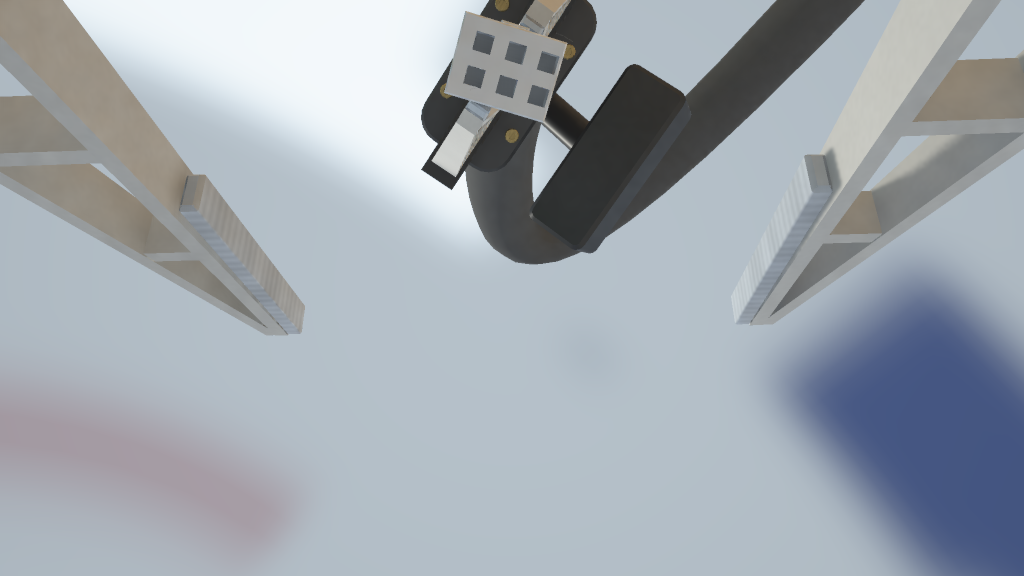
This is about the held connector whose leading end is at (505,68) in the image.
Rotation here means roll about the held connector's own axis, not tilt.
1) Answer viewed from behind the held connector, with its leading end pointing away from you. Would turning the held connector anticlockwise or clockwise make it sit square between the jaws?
anticlockwise
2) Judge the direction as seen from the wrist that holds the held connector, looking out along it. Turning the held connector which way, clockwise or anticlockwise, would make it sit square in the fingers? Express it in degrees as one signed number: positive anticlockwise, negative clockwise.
+18
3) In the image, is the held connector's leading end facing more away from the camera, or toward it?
toward
